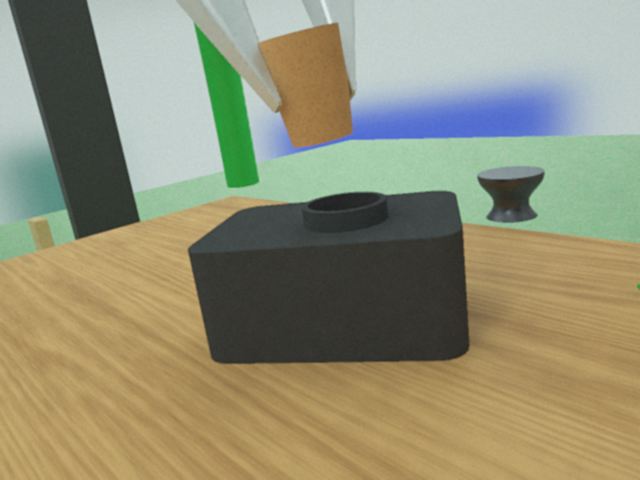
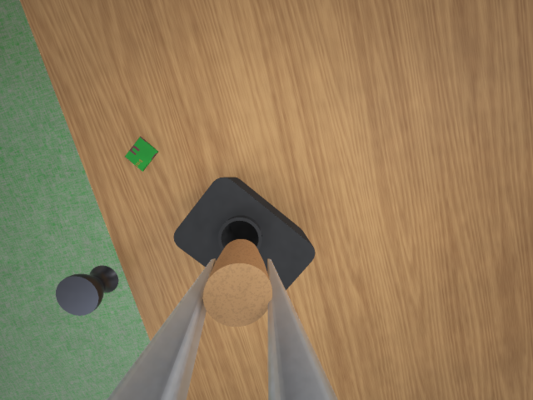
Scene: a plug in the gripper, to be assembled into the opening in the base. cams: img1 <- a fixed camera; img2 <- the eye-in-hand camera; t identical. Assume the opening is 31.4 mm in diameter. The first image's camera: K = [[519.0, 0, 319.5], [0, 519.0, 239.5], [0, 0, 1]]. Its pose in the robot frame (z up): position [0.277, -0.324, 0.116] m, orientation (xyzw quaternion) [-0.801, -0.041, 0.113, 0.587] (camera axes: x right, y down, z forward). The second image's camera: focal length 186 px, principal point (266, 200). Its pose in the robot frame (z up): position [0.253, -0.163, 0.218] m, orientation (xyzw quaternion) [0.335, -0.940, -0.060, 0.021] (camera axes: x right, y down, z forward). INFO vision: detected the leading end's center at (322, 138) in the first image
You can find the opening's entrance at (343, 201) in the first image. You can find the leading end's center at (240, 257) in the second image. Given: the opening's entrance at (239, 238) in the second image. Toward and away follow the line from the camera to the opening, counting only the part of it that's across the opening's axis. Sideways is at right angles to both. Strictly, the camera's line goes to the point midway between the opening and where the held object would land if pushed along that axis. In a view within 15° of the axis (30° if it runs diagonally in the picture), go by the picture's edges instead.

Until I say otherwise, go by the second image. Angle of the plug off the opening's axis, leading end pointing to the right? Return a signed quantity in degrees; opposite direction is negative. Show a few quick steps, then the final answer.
Leading end at (240, 257)
30 mm back along its center line: (239, 281)
If it were straight, that would be at (232, 281)
The difference has a component of 6.0 px to the right
At about 1.87 px/mm, that's 6.0 / 1.87 = 3.2 mm
Its rear end leans asin(3.2 / 30) = 6° that way, so its leading end points to the left
Final answer: -6
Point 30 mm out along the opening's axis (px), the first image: (335, 131)
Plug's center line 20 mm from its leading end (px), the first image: (311, 90)
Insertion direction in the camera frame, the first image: [0.13, 0.95, 0.29]
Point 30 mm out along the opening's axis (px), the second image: (233, 253)
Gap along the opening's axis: 27.6 mm
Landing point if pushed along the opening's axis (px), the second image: (245, 243)
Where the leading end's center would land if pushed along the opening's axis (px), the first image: (331, 202)
